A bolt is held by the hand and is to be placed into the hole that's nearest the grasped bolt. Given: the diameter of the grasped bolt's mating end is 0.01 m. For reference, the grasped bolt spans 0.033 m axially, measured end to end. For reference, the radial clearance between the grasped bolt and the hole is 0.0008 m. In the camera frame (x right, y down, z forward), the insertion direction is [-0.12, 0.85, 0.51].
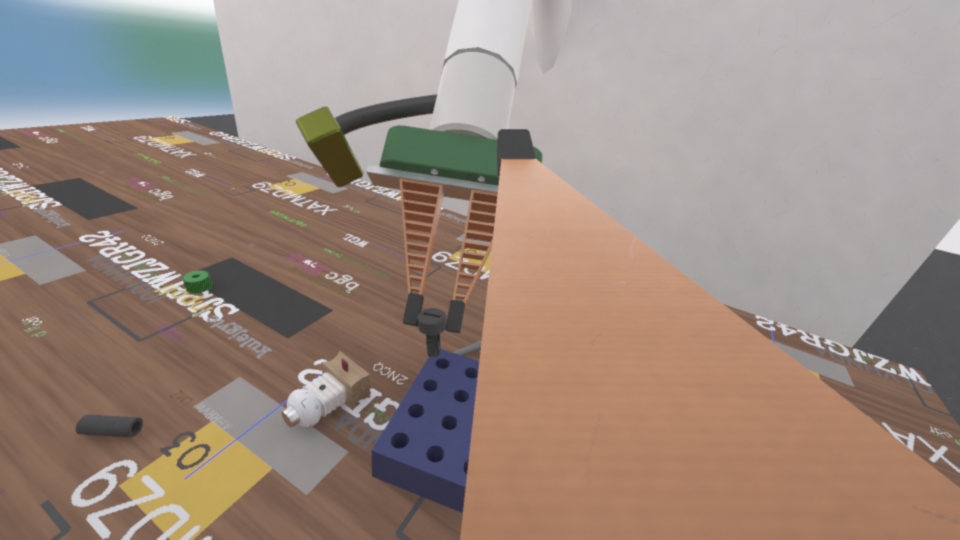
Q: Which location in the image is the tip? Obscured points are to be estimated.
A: [433, 353]

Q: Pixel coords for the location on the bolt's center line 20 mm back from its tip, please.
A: [432, 330]

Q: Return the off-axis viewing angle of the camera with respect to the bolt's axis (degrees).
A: 50

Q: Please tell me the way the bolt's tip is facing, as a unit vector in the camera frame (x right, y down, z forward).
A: [-0.01, 0.88, 0.47]

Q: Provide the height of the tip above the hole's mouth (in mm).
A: 30.3

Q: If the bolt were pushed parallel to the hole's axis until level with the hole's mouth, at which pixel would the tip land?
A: [431, 383]

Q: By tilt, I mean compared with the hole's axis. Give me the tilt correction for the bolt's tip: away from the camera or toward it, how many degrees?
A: Away from the camera, 3°

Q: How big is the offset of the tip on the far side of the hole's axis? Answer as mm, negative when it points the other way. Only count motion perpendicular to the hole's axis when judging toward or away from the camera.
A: 2.3

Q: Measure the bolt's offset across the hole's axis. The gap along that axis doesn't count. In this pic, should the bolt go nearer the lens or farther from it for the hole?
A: Nearer

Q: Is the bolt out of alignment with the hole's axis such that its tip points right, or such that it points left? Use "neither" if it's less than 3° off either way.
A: right

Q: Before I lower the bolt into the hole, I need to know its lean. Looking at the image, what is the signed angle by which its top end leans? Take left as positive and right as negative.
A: 6°

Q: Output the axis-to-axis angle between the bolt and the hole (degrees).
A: 7
